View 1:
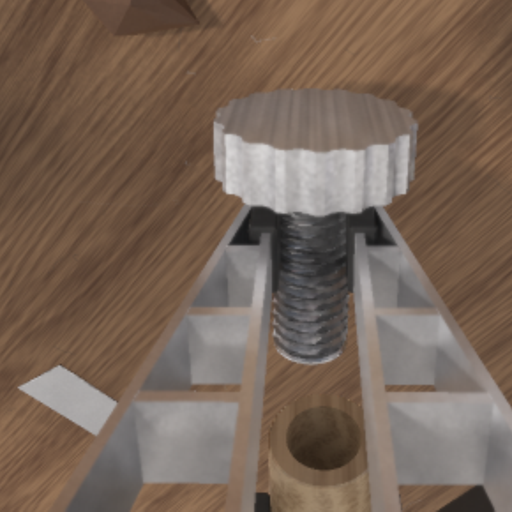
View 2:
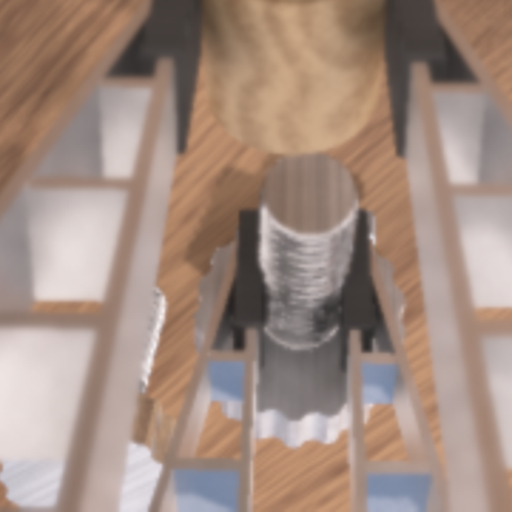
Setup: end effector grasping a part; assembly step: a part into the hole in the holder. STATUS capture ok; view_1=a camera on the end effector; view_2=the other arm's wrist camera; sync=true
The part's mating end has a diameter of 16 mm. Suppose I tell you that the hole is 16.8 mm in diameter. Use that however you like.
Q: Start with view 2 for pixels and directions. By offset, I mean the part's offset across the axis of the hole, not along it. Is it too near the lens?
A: No
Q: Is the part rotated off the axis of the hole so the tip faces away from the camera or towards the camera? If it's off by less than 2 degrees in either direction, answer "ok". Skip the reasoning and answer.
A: Towards
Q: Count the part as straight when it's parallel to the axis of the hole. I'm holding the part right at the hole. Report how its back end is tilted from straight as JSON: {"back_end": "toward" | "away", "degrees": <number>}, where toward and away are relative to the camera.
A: {"back_end": "away", "degrees": 6}
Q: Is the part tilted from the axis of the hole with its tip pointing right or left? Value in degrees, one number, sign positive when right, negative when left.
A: 1
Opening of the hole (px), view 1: (323, 436)
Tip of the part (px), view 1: (310, 341)
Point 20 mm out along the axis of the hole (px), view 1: (324, 366)
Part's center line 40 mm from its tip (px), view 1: (314, 164)
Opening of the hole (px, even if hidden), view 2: (292, 85)
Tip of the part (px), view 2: (309, 192)
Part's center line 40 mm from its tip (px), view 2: (300, 311)
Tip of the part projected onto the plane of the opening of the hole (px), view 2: (312, 79)
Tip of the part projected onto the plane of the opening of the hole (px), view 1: (310, 432)
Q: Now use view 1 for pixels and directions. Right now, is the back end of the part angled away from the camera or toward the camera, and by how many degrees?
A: Away from the camera, 6 degrees
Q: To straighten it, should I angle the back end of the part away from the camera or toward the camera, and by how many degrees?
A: Toward the camera, 6 degrees
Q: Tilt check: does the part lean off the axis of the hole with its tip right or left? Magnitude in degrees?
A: Left, 1 degree
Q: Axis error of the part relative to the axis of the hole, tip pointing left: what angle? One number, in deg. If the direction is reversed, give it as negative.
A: 1
